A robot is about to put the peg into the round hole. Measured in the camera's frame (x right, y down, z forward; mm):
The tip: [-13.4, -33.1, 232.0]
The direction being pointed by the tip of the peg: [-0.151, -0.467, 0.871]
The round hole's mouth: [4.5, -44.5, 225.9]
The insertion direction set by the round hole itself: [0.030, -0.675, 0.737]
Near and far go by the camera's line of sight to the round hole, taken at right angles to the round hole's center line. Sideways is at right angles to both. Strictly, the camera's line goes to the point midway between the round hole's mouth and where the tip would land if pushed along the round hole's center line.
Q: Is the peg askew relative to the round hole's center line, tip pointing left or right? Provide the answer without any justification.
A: Left
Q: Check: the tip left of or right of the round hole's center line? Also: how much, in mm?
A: Left, 16.7 mm
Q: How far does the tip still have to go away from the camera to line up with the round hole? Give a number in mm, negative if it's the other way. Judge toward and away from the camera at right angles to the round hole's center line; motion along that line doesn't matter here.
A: -14.0
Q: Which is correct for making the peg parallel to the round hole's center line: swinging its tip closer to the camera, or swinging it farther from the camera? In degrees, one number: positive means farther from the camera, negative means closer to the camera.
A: -15.1
